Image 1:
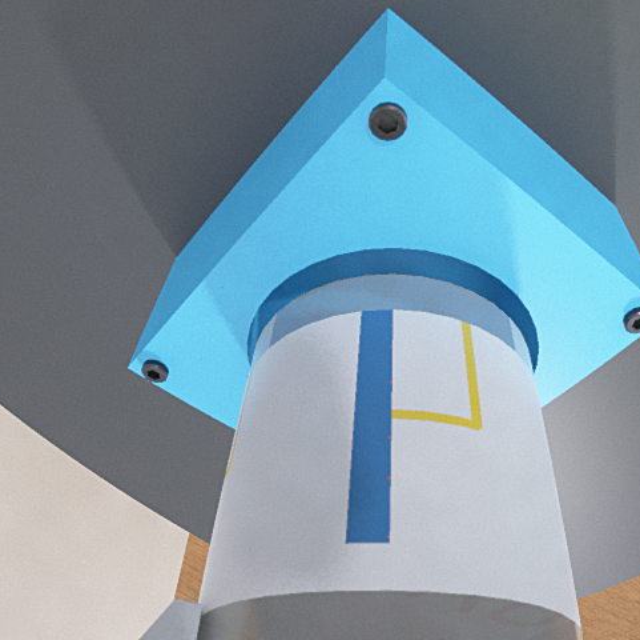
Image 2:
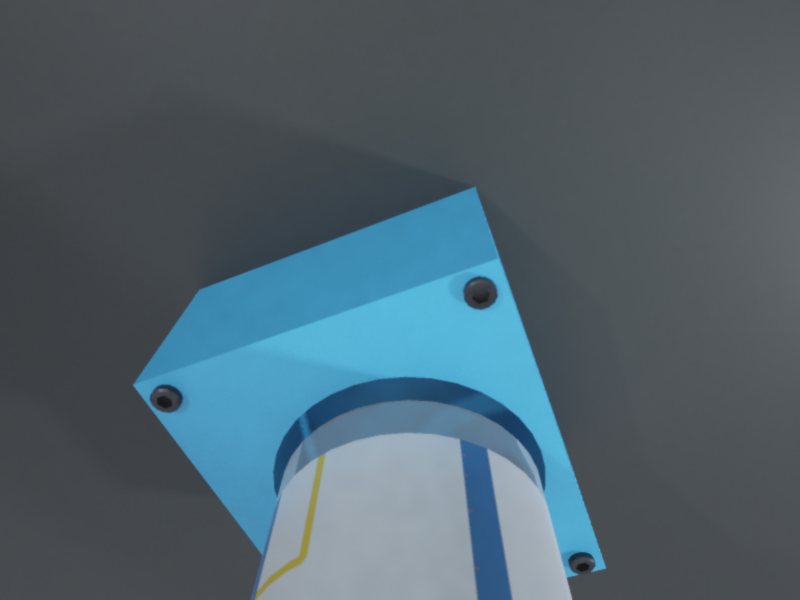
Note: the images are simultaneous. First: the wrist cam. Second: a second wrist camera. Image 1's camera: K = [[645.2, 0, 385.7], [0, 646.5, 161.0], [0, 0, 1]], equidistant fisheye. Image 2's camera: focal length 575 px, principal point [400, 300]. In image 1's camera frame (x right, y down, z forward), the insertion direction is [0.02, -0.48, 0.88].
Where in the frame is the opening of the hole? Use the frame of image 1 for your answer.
[392, 365]
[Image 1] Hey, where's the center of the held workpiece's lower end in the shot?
[391, 375]
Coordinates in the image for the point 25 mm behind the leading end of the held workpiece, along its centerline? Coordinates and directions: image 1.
[390, 466]
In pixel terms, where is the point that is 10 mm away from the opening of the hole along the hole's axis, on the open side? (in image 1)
[392, 398]
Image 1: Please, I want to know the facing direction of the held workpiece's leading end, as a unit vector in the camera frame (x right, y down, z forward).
[0.02, -0.48, 0.88]
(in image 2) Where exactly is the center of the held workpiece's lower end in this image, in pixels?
[411, 496]
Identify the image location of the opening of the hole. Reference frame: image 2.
[409, 487]
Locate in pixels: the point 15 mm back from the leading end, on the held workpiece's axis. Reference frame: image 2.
[411, 550]
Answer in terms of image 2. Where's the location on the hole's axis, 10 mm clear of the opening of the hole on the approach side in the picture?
[408, 520]
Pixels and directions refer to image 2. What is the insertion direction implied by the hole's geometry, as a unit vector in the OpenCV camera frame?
[0.02, -0.48, 0.88]
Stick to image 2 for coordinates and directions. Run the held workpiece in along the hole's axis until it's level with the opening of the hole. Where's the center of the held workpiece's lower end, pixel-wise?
[410, 488]
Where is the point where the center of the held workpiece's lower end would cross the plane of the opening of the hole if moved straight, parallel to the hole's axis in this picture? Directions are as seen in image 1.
[391, 367]
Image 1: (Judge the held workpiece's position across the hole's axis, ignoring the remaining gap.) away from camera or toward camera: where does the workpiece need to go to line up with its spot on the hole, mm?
toward camera, 0.7 mm
